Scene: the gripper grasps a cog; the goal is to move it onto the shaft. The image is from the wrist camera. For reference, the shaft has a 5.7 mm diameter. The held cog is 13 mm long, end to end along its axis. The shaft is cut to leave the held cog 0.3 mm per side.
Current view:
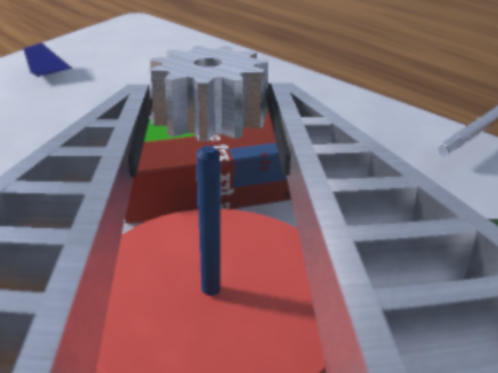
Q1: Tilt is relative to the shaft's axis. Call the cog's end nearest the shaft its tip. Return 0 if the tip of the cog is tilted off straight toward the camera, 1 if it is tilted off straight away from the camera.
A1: 0
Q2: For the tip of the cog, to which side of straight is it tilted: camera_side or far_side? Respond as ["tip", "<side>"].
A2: ["tip", "camera_side"]
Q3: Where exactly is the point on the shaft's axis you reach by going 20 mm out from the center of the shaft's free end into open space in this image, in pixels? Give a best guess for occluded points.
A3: (207, 71)
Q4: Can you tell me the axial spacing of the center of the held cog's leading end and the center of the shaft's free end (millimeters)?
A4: 9.7 mm
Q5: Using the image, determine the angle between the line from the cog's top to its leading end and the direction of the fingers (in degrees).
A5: 90 degrees
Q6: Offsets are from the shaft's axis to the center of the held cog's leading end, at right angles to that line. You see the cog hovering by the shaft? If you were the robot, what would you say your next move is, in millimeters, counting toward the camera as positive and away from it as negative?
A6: -1.3 mm
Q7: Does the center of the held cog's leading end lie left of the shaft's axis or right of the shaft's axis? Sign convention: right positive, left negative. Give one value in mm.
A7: 0.3
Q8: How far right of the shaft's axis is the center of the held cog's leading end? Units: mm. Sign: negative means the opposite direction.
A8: 0.3
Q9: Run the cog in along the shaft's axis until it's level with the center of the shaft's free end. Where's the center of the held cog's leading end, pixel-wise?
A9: (209, 152)
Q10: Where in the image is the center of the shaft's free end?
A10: (208, 149)
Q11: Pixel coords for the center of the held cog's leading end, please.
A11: (209, 115)
